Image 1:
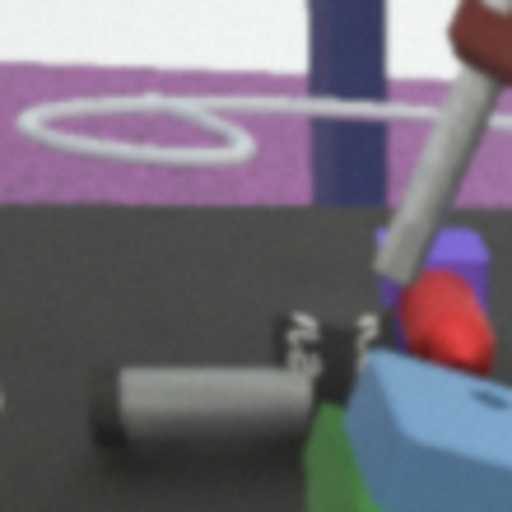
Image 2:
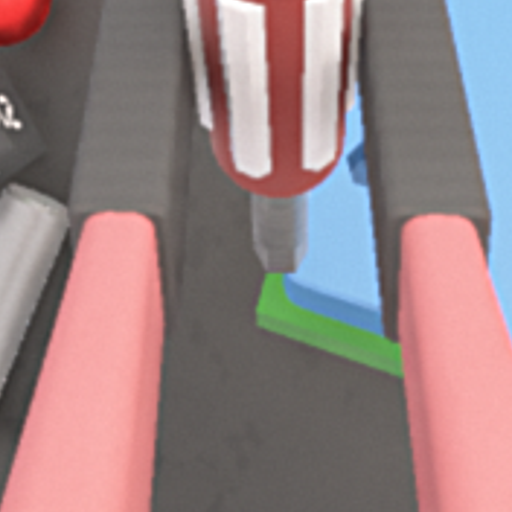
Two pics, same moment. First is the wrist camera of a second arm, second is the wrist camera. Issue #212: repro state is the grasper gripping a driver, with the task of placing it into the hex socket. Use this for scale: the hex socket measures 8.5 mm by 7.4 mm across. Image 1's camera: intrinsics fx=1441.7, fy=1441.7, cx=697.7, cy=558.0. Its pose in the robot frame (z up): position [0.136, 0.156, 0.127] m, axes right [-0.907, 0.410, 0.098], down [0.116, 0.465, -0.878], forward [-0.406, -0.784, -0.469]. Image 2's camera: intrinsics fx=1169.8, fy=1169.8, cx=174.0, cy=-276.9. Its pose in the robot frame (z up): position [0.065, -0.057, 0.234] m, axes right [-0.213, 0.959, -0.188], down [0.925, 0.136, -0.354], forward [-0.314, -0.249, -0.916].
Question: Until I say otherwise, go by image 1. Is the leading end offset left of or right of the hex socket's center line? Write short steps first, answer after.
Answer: Leading end at (394,277), hex socket at (491,400)
Gap along the axis ≈ 12.6 mm
Pushed straight in, it lands at (368,346)
Its miss has a component of 133.5 px left
Scale that way ≈ 6.04 px/mm
Offset = 133.5 / 6.04 = 22.1 mm
=> Left

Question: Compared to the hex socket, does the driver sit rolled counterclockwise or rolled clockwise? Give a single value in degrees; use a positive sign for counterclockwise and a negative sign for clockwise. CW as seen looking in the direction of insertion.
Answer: 17

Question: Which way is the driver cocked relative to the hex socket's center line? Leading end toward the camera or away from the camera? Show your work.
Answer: If it were straight, the driver would be seen about 76° from end-on
It's seen about 78° from end-on
Its rear end leans 78 - 76 = 2° away from the camera, so its leading end points toward the camera
=> Toward

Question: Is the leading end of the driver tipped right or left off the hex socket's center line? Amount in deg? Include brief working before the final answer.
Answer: Leading end at (394,277)
30 mm back along its center line: (468,109)
If it were straight, that would be at (458,105)
The difference has a component of 10.5 px right
At about 6.48 px/mm, that's 10.5 / 6.48 = 1.6 mm
Its rear end leans asin(1.6 / 30) = 3° that way, so its leading end points left
=> Left, 3°

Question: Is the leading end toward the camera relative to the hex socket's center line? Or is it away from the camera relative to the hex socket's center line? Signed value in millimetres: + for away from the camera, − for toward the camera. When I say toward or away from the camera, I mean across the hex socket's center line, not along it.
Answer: 2.4

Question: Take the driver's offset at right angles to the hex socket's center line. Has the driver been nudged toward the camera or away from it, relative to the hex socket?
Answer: Away from it
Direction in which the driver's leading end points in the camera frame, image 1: [-0.45, 0.85, 0.28]
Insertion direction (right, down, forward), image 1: [-0.41, 0.85, 0.32]
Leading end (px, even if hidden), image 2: (281,250)
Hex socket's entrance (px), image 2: (371,165)
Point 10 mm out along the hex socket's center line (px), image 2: (374,141)
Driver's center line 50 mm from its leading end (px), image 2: (276,87)
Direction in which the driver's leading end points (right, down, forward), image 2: [0.08, 0.69, 0.72]
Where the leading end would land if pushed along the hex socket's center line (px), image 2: (282,275)
